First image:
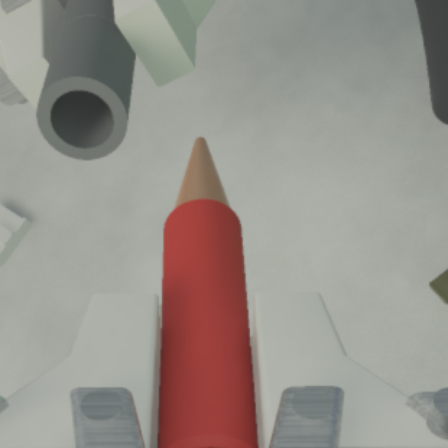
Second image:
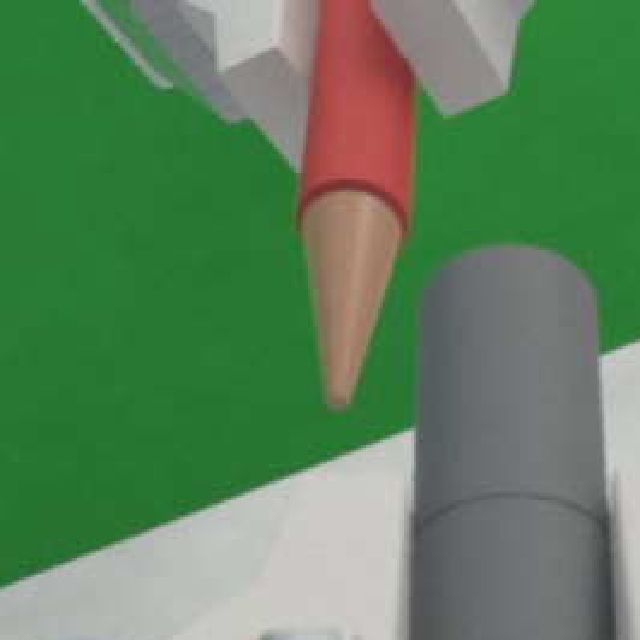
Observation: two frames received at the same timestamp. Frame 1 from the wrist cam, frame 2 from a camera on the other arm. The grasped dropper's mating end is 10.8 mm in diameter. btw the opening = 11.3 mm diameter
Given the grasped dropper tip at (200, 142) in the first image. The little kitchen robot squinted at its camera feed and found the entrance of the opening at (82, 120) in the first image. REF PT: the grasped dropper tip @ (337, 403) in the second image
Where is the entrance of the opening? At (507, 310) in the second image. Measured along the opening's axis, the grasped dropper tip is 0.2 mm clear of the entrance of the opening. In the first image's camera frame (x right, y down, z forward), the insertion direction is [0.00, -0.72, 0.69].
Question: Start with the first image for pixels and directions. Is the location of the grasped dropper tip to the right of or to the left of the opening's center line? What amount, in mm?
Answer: Right, 21.4 mm
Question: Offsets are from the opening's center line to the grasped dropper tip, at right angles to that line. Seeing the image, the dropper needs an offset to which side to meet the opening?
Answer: The left
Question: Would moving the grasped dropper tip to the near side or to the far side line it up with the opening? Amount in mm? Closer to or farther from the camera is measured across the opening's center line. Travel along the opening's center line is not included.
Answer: Near side, 1.3 mm
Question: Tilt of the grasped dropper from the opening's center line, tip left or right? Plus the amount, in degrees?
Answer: Left, 1°
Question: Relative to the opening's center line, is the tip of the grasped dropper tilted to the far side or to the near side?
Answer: Near side
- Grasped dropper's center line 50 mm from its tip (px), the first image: (205, 342)
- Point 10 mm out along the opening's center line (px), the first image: (76, 150)
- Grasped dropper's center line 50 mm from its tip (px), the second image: (364, 83)
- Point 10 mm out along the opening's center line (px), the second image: (505, 230)
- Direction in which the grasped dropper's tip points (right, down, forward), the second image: [0.00, 0.85, -0.52]
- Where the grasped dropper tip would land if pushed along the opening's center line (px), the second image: (337, 404)
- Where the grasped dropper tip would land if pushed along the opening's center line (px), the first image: (200, 141)
